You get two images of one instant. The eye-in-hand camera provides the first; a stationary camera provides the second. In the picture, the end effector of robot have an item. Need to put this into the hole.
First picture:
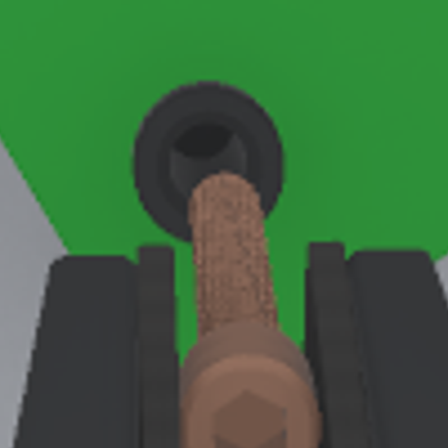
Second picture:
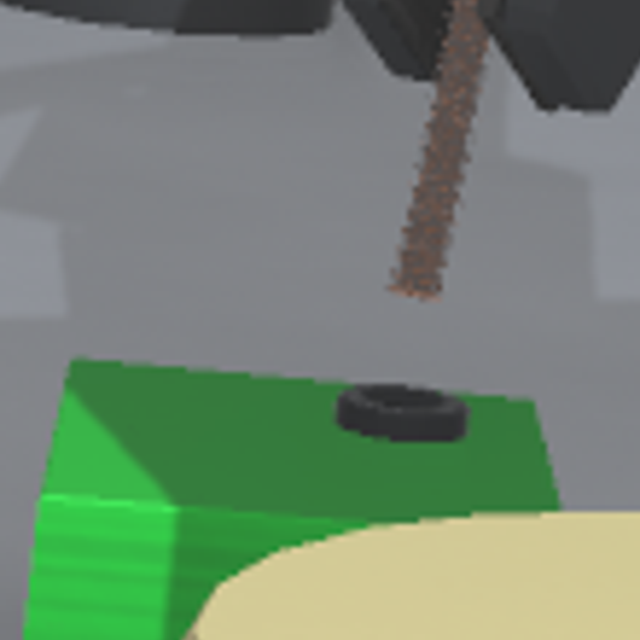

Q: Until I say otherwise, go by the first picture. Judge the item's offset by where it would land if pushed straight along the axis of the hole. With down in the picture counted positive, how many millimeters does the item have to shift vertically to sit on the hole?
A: -1.1 mm
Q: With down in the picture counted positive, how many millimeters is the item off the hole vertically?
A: 1.1 mm
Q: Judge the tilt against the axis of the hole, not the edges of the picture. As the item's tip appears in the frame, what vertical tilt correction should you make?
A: Tip tilted down
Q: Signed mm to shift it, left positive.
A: 0.8 mm
